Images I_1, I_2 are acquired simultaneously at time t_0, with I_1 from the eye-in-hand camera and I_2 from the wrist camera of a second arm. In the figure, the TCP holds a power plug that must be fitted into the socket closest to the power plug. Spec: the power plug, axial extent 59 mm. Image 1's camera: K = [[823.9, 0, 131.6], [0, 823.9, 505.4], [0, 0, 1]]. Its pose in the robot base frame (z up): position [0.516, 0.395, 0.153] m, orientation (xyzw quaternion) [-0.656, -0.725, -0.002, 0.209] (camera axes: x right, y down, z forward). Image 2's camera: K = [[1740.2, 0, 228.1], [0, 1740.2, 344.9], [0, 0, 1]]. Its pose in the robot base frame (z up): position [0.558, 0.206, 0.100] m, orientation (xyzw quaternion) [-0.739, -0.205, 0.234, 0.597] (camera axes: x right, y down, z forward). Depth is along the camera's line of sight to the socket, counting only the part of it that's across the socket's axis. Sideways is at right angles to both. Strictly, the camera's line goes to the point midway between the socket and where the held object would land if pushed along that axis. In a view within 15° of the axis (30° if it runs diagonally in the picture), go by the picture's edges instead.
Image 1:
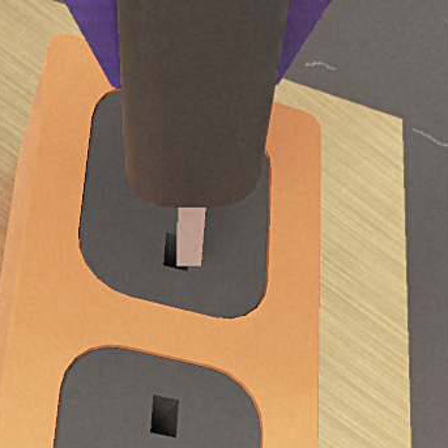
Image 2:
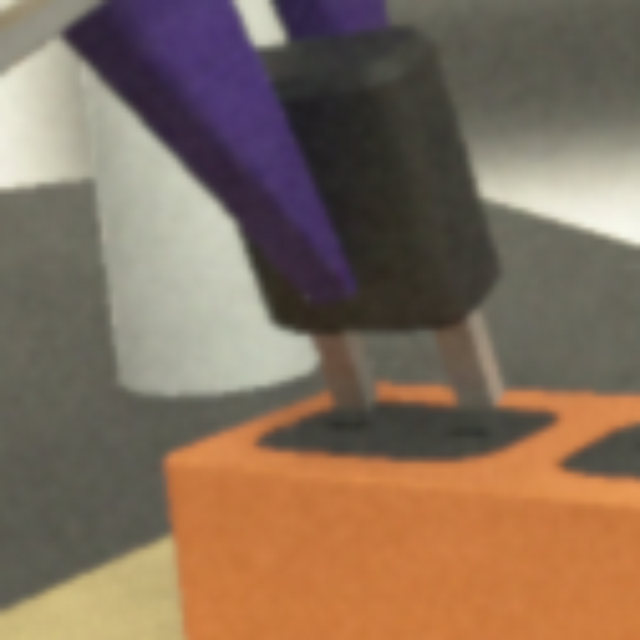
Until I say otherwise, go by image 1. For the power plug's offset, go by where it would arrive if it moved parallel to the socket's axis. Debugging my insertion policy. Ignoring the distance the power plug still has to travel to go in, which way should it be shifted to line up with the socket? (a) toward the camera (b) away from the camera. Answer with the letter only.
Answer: b

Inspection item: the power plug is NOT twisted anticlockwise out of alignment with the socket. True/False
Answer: False

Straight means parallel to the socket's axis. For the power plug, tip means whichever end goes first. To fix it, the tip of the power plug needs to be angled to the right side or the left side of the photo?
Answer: It needs to be angled to the left side.

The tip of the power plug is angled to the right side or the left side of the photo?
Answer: It is angled to the right side.

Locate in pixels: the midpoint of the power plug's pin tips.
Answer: (188, 198)

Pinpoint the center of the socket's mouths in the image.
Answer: (180, 199)

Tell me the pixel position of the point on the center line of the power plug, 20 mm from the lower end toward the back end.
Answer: (192, 107)

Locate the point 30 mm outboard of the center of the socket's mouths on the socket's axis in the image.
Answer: (254, 74)

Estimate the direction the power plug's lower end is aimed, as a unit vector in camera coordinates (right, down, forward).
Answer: [0.03, 0.33, 0.94]

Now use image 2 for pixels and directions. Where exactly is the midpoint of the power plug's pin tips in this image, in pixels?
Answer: (418, 404)

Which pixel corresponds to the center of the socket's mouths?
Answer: (405, 429)

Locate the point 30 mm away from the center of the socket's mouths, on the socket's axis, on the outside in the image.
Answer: (389, 241)

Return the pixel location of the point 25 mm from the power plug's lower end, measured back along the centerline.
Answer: (373, 264)

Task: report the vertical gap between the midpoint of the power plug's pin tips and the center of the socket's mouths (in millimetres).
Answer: 4.2 mm

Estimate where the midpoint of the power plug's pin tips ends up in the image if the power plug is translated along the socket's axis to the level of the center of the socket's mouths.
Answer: (420, 430)

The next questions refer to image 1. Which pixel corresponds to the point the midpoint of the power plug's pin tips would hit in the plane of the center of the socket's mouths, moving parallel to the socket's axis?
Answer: (179, 212)

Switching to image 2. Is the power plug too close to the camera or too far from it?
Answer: Too close

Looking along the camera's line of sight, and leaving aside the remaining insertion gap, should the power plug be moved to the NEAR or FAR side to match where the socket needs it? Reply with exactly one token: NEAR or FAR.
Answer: FAR

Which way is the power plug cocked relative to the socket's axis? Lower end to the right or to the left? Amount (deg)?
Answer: right, 12°
